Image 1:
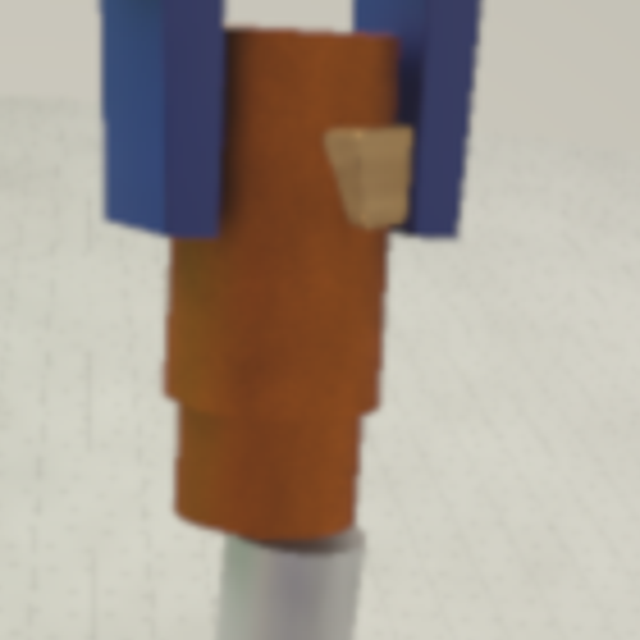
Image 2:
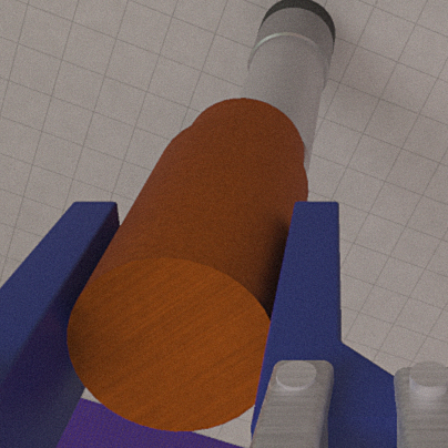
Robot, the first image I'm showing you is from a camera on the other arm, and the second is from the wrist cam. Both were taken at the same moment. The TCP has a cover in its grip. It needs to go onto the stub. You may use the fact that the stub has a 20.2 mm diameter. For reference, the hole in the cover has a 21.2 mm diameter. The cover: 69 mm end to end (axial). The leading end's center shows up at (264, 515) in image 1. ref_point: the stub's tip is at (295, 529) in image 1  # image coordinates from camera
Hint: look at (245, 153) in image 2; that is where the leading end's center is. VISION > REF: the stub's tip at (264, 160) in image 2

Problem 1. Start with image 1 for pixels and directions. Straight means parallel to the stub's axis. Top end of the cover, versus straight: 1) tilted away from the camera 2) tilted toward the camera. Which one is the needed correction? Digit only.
2
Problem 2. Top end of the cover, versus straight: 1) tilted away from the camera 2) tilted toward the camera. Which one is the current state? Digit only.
1
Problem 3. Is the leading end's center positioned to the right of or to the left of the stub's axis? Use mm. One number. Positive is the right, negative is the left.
-4.6
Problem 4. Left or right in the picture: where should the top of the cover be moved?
Right
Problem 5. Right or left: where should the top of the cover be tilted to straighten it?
right
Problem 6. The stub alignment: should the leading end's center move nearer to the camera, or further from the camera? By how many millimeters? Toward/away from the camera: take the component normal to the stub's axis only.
0.3 mm nearer
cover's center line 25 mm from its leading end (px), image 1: (274, 342)
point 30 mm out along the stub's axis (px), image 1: (317, 325)
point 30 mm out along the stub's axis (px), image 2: (243, 239)
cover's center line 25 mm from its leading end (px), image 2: (225, 206)
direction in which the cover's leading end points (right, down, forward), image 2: [0.00, -0.37, 0.93]
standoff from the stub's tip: 1.4 mm
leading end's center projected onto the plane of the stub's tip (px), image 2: (246, 150)
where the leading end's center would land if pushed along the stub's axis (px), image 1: (263, 525)
